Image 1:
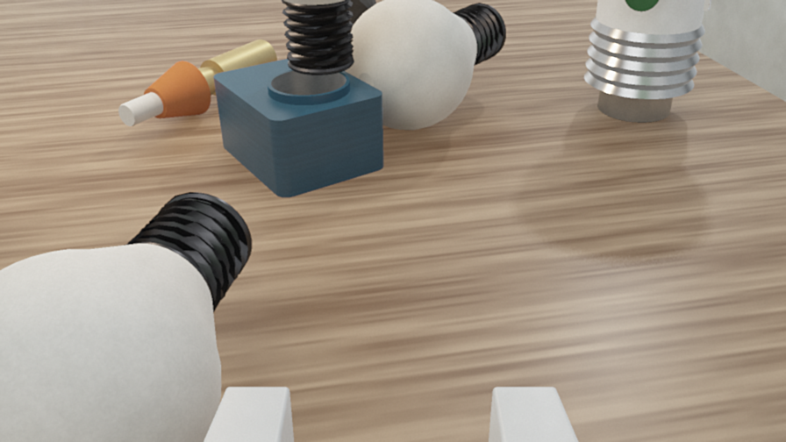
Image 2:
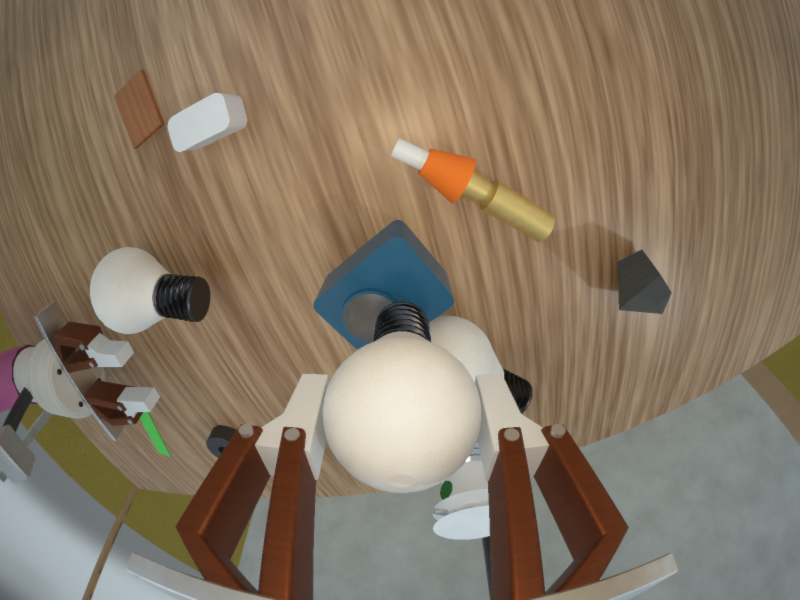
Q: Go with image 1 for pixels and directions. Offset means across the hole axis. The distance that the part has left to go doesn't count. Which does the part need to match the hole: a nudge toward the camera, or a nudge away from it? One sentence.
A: It needs a nudge toward the camera.

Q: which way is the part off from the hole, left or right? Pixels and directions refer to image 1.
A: right

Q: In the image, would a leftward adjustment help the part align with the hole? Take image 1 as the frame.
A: Yes

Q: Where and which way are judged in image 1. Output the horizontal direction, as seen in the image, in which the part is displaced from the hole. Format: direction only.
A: right
